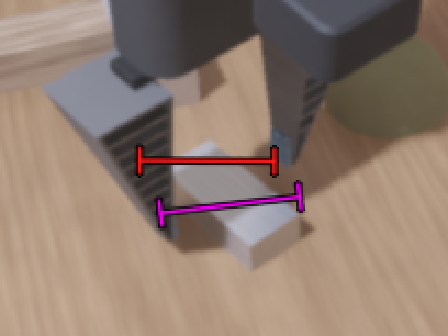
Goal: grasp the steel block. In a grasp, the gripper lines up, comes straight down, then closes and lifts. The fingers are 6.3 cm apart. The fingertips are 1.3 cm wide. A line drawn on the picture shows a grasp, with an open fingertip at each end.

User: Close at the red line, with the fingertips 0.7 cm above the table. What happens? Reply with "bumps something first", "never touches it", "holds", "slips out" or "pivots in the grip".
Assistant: slips out
